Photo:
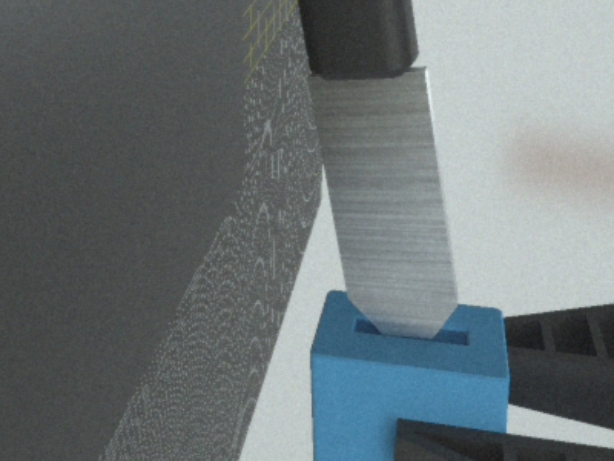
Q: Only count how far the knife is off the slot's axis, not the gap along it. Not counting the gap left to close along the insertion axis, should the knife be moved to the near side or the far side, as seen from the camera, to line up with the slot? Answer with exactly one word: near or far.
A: far
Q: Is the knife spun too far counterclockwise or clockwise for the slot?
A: Clockwise
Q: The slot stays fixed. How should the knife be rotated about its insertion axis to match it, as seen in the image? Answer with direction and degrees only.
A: counterclockwise 7 degrees
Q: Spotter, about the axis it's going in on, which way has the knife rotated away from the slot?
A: Clockwise
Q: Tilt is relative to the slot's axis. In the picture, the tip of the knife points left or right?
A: right
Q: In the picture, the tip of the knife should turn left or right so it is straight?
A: left
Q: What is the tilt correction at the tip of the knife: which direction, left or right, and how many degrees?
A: Left, 8°
